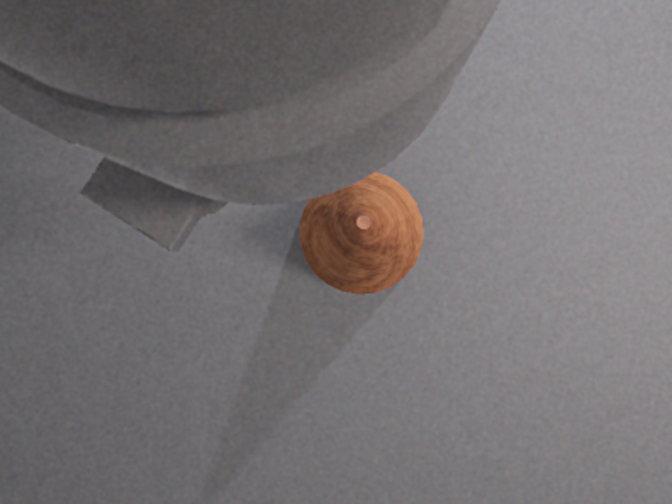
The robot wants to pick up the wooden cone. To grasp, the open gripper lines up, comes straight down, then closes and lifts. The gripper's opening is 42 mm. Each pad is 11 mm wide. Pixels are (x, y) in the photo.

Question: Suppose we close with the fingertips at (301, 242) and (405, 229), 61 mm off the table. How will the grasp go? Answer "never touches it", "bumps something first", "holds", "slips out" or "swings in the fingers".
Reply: holds
